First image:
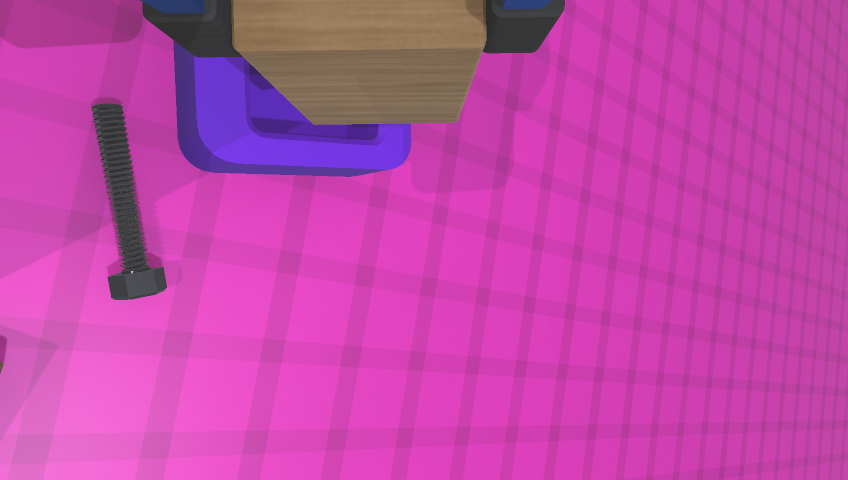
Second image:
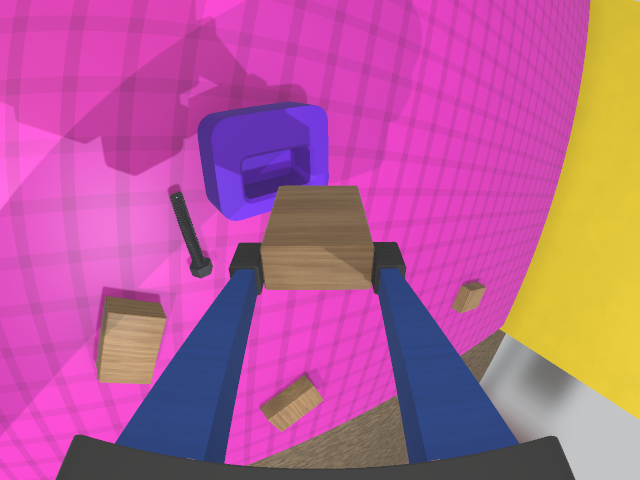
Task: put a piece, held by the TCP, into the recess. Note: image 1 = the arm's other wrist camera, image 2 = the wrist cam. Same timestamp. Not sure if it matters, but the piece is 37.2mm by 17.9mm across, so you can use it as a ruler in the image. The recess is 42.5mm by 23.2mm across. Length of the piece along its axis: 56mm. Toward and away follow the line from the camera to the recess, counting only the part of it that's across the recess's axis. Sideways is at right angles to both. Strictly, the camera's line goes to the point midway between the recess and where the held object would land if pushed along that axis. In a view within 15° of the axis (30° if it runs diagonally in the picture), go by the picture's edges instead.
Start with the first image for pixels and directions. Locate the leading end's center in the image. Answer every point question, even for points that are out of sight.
(384,88)
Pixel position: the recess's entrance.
(321,97)
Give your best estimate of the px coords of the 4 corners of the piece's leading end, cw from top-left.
(311,55), (455,53), (456,121), (312,123)
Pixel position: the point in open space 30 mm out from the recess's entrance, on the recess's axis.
(369,73)
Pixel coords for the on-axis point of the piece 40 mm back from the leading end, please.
(368,27)
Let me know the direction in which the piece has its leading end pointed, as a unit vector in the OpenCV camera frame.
[-0.01, -0.02, 1.00]
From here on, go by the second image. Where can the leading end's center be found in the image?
(318,202)
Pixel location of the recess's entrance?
(280,172)
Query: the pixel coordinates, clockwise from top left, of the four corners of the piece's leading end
(279,186), (357,185), (355,218), (281,218)
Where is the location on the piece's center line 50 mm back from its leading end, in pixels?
(317,260)
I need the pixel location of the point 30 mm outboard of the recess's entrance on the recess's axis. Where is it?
(309,187)
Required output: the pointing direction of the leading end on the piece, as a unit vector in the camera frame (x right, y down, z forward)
[-0.01, -0.49, 0.87]
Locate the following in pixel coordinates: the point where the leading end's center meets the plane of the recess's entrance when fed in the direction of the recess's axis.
(280,181)
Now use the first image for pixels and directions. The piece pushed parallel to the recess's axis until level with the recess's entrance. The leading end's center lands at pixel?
(322,115)
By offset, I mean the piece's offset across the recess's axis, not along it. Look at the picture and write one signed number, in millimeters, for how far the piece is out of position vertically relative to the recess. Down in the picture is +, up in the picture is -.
+4.9 mm
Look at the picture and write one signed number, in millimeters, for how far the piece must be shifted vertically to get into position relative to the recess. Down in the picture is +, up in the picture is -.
-4.9 mm
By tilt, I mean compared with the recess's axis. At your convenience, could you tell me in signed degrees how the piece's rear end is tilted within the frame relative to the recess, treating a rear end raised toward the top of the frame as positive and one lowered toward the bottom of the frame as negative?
+16°
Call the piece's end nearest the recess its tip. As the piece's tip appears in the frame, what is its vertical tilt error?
Tip tilted down
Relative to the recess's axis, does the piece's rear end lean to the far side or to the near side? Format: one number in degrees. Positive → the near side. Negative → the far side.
32
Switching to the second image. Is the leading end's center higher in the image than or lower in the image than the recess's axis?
Lower
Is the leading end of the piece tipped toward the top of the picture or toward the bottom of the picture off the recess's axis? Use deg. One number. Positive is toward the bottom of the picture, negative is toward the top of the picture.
-20
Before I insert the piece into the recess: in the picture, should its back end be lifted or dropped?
Lifted
